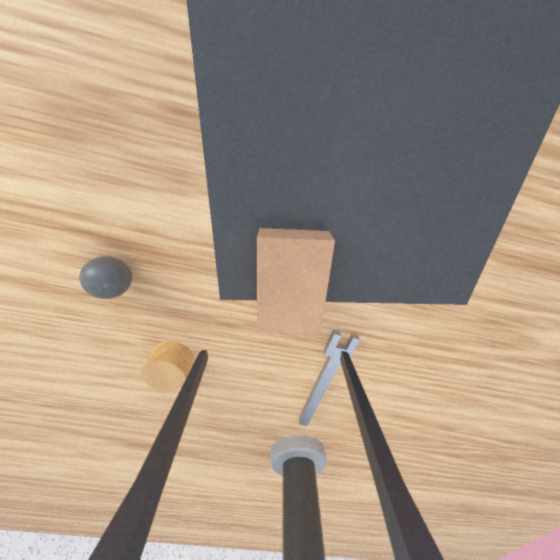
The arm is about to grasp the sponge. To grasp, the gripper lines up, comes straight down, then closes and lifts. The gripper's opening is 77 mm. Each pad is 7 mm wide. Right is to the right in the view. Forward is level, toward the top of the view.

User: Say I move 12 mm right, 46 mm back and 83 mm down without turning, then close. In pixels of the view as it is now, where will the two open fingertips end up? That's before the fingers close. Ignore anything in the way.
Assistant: (249, 326) and (328, 327)

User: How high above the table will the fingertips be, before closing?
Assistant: 31 mm

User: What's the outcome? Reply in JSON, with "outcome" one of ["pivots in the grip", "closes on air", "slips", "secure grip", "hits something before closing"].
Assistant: {"outcome": "closes on air"}

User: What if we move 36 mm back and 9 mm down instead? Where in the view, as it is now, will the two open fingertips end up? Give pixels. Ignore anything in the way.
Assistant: (218, 383) and (331, 384)

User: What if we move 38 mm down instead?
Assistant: (222, 314) and (328, 315)

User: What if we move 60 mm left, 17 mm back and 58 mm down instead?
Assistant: (156, 317) and (249, 318)

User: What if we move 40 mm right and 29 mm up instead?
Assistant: (276, 399) and (439, 400)

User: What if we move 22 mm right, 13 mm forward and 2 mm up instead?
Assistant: (244, 339) and (384, 340)

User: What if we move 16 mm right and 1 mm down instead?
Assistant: (236, 352) and (367, 353)

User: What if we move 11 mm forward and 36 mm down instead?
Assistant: (219, 303) and (330, 304)
